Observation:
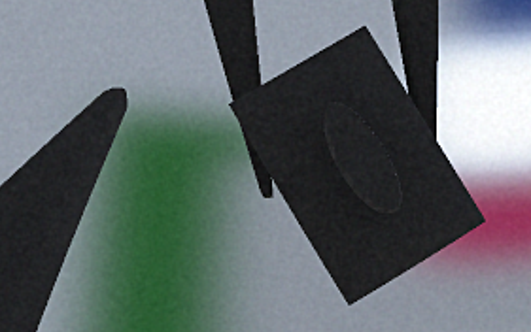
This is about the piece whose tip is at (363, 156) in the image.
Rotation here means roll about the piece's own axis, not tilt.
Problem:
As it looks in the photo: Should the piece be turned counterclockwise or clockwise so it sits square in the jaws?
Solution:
Clockwise

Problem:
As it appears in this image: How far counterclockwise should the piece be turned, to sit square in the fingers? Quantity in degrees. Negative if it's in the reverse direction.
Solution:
-24

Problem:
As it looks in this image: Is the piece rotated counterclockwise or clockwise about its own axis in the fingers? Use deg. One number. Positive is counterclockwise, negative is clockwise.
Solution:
24

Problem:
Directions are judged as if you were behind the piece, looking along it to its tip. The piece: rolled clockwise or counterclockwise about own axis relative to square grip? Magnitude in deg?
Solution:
24 degrees clockwise
